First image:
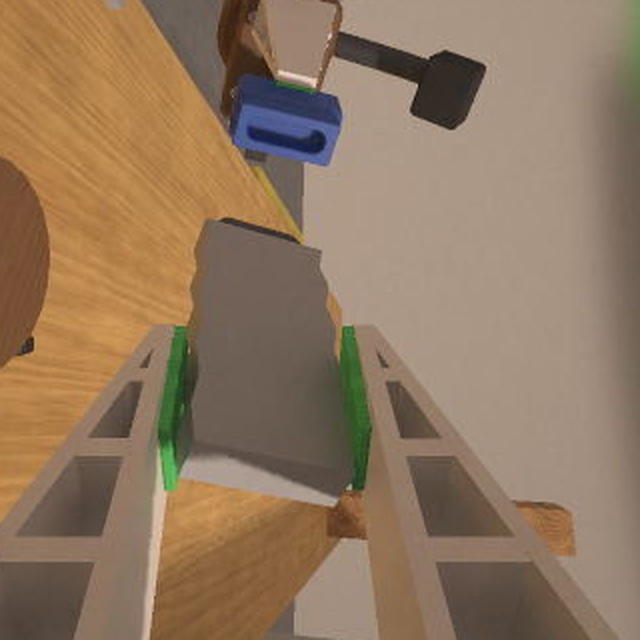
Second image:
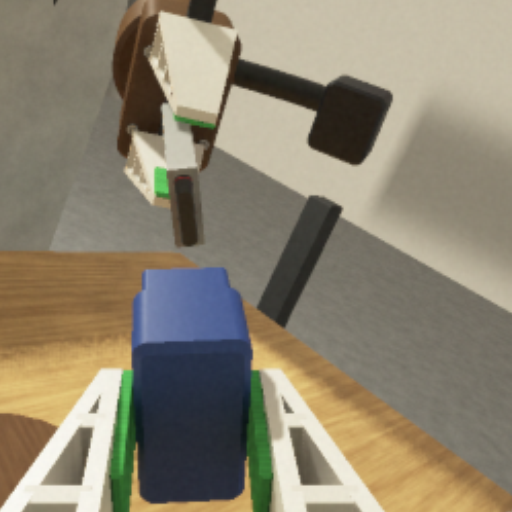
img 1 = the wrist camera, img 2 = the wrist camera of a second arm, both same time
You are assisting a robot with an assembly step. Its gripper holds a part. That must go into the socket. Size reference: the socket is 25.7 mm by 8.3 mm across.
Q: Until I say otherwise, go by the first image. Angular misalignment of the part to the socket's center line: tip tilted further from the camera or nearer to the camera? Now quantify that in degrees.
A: nearer, 1°

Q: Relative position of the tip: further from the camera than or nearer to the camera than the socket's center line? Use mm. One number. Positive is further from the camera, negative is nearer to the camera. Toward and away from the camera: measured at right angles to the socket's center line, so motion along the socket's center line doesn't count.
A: -6.7

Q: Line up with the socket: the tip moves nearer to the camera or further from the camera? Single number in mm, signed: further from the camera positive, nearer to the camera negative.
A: +6.7

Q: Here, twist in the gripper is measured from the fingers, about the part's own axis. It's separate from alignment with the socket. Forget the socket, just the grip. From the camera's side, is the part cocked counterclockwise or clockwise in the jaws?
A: clockwise

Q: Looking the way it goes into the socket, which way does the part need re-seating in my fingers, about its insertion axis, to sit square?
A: Counterclockwise

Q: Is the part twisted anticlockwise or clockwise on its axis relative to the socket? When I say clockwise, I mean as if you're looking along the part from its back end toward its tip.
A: clockwise

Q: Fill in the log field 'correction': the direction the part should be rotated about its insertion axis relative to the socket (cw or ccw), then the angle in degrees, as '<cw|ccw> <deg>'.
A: ccw 5

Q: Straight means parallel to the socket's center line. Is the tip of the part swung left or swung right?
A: It's swung left.

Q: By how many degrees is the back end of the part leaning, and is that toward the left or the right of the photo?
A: 2°, toward the right.

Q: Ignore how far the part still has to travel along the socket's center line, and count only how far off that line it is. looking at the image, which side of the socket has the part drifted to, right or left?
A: left

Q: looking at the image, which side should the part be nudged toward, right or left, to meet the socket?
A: right
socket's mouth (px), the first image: (286, 136)
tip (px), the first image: (257, 233)
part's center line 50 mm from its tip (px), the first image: (264, 411)
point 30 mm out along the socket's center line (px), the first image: (289, 181)
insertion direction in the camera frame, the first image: [0.00, -0.49, 0.87]
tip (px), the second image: (187, 220)
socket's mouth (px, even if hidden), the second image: (184, 338)
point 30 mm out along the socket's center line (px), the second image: (178, 256)
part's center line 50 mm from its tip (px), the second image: (178, 147)
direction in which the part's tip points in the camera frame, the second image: [0.06, 0.52, -0.85]
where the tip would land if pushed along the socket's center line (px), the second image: (205, 377)
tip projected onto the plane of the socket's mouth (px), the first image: (259, 117)

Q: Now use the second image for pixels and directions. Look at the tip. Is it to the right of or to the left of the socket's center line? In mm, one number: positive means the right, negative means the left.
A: +3.3

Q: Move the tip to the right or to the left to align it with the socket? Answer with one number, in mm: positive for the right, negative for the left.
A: -3.3

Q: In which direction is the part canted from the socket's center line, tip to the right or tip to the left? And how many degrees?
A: 0°
